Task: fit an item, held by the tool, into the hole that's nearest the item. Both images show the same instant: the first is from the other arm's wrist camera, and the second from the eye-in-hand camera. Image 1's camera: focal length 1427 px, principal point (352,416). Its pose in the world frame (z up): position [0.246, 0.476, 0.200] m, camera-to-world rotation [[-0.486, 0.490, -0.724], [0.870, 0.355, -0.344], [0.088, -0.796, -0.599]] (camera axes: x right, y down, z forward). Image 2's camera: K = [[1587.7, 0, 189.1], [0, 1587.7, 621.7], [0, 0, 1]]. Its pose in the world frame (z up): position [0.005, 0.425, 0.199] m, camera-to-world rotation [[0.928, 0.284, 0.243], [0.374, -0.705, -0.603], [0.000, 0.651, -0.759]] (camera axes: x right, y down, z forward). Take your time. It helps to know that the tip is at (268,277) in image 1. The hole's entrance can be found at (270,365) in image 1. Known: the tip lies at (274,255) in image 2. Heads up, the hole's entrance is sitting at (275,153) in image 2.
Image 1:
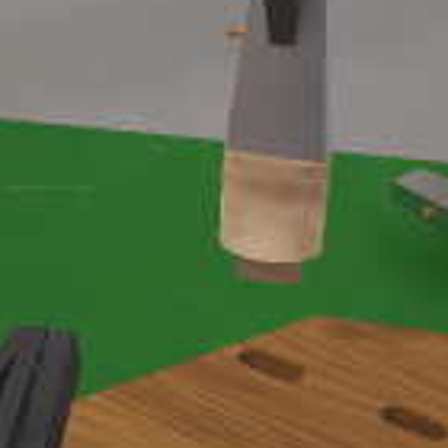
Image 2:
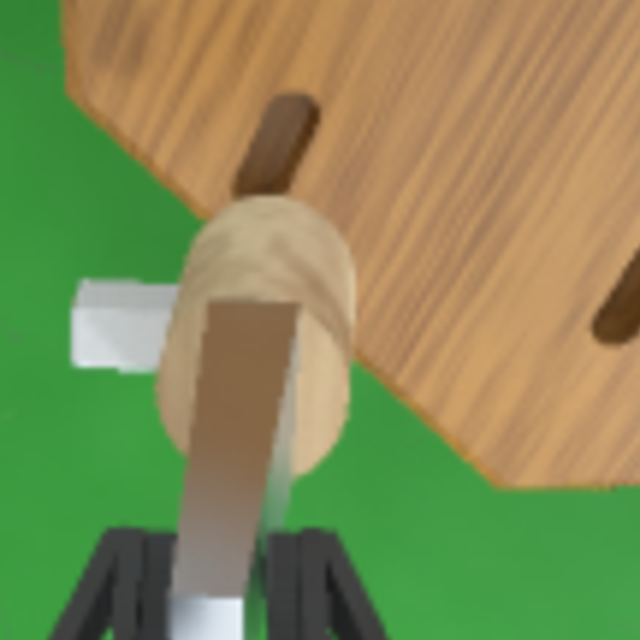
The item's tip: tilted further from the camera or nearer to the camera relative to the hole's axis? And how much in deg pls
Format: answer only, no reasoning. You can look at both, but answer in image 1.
7° nearer
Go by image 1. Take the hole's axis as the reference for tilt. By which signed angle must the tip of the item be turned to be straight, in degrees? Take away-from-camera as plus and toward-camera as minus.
+7°
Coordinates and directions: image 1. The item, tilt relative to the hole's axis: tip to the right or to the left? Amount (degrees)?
1° left
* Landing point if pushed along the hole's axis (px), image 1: (262,361)
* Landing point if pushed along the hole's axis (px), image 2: (267,169)
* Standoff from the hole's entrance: 20 mm
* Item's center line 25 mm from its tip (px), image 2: (252,390)
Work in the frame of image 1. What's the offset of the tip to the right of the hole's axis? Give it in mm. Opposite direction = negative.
-2
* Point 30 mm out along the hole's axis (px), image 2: (288,289)
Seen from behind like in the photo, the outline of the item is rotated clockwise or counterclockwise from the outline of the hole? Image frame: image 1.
counterclockwise
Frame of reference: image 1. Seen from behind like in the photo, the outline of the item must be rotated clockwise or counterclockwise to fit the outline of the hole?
clockwise
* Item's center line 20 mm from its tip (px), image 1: (275,179)
